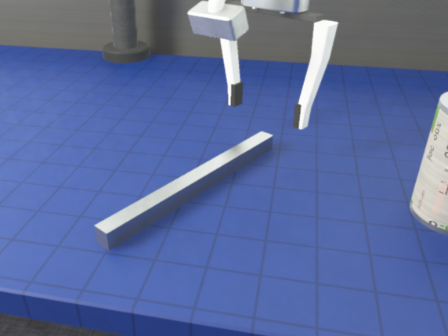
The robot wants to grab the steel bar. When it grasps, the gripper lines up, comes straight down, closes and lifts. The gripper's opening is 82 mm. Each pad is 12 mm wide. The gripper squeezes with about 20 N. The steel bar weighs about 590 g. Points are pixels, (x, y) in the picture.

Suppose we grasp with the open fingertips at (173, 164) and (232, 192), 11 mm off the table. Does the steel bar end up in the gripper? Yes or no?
Yes
